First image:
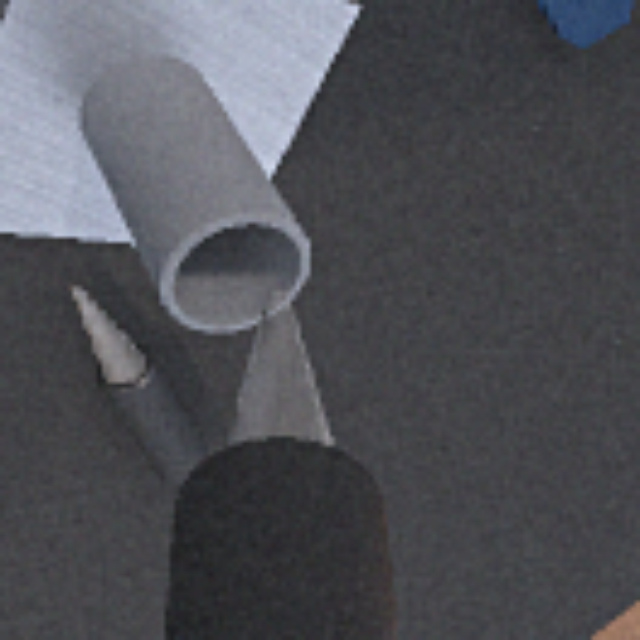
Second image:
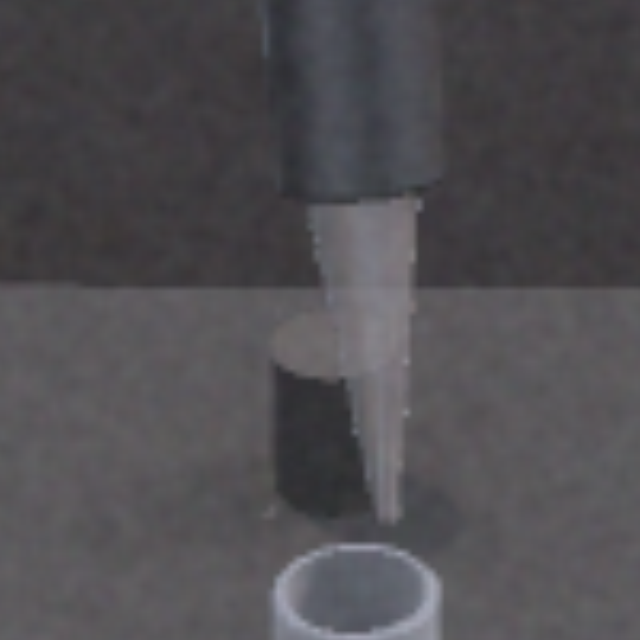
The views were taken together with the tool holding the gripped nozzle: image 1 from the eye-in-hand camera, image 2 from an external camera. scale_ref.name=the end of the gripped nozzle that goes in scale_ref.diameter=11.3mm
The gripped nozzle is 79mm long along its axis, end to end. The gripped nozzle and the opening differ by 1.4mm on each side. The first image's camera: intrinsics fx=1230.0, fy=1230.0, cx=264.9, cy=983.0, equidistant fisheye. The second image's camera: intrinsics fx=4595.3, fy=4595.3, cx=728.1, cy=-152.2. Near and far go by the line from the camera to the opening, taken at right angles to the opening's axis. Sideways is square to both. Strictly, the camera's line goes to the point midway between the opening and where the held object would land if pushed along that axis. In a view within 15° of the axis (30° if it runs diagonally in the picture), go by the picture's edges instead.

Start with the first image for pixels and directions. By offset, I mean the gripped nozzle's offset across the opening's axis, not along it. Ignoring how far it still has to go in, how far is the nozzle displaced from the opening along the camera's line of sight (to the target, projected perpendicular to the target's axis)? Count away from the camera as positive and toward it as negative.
-2.1 mm
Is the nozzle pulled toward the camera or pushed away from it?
pulled
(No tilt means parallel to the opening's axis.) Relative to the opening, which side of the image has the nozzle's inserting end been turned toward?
Right
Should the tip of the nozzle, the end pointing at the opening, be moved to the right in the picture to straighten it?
No
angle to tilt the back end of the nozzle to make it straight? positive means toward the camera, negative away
-16°
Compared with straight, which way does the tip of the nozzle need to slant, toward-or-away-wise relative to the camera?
Toward the camera
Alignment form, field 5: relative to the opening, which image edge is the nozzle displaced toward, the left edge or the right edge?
Right edge
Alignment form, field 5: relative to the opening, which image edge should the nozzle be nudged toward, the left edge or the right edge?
Left edge
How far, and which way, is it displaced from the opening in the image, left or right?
2.4 mm right
